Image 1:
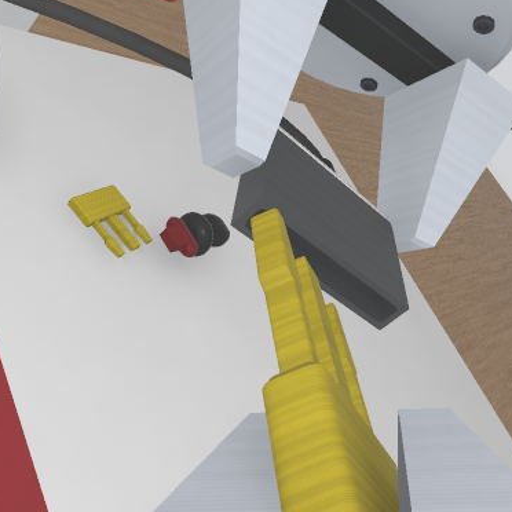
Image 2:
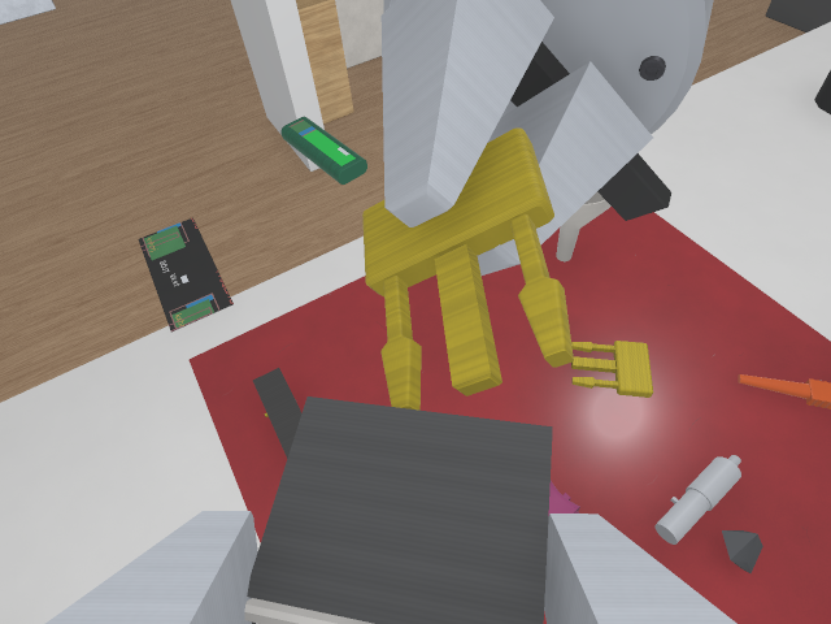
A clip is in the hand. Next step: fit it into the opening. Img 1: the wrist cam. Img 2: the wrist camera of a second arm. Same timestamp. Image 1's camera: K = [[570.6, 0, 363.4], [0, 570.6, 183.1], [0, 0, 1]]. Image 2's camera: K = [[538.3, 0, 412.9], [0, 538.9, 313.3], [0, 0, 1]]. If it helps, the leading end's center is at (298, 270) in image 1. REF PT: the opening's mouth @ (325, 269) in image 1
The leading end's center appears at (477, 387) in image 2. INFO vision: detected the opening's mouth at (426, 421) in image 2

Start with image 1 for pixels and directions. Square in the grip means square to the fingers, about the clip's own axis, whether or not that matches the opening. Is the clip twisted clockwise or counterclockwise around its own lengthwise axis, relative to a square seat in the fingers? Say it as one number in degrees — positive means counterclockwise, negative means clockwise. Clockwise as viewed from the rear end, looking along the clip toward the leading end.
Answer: 15
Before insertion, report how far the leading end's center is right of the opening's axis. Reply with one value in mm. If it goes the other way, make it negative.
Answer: -4.6
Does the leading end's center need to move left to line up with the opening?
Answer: No
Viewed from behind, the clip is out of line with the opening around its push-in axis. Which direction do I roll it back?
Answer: Counterclockwise
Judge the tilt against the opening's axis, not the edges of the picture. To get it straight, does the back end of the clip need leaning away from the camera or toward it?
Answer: Toward the camera
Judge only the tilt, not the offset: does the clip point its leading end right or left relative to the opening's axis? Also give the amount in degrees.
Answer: 12 degrees left
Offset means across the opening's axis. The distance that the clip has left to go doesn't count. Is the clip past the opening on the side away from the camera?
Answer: No
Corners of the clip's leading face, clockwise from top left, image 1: (249, 218), (276, 207), (337, 311), (316, 320)
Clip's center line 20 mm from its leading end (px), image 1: (326, 380)
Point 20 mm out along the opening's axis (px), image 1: (329, 358)
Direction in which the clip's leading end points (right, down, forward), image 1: [-0.27, -0.65, 0.71]
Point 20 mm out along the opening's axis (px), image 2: (446, 312)
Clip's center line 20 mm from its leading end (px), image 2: (460, 284)
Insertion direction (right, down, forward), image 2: [-0.18, 0.82, -0.54]
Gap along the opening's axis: 6.3 mm
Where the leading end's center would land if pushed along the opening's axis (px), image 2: (472, 425)
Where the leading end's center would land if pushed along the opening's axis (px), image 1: (299, 246)
